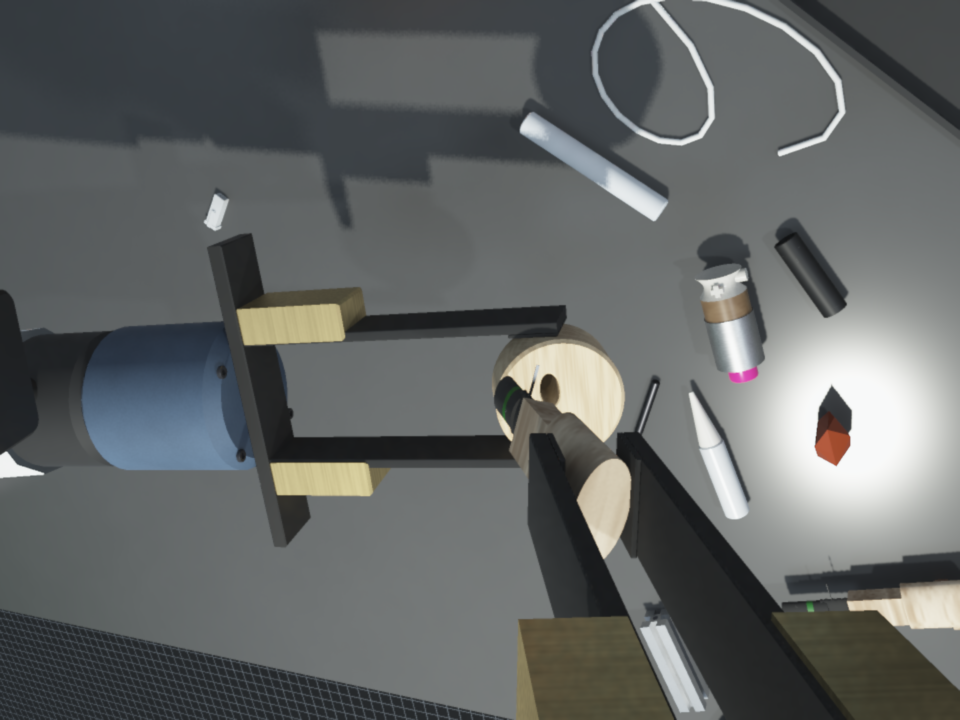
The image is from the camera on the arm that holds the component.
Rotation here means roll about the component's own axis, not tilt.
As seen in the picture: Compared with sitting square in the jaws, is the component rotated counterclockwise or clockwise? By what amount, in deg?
clockwise, 14 deg
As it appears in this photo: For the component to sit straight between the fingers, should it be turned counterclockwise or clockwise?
counterclockwise
